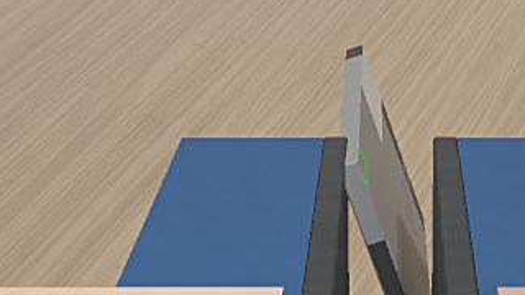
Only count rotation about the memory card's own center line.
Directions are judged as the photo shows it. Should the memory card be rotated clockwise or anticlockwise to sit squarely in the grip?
Clockwise

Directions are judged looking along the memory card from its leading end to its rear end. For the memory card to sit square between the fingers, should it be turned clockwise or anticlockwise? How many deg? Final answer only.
Anticlockwise, 18°

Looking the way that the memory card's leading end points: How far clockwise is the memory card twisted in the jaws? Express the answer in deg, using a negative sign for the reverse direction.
-18

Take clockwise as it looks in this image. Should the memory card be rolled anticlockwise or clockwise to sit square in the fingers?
Clockwise
